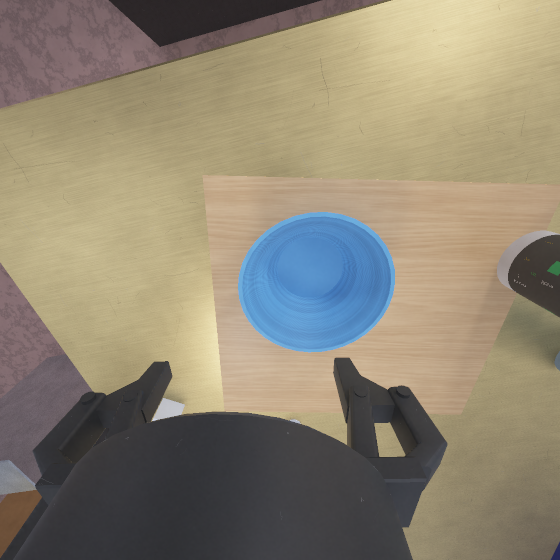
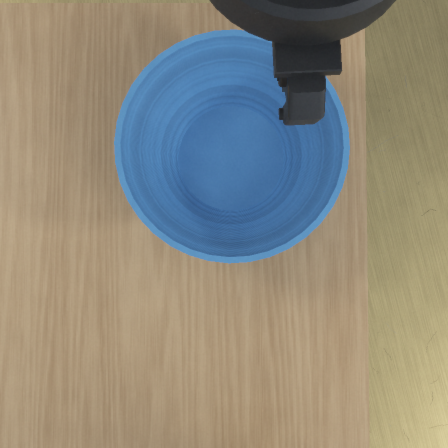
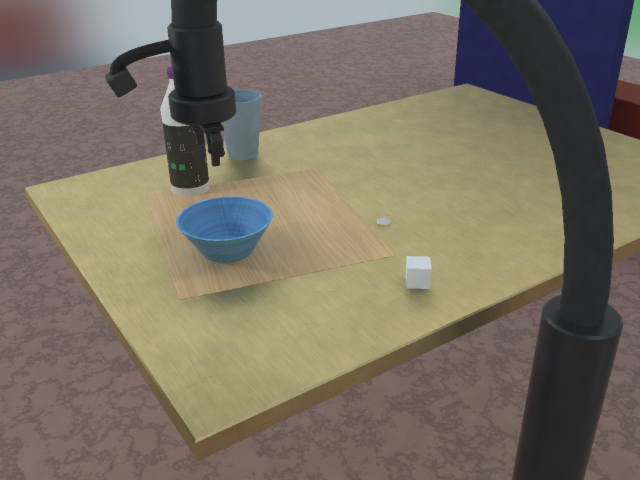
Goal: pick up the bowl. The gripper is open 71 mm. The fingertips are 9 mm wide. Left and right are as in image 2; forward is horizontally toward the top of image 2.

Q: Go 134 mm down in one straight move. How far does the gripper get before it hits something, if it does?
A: All the way
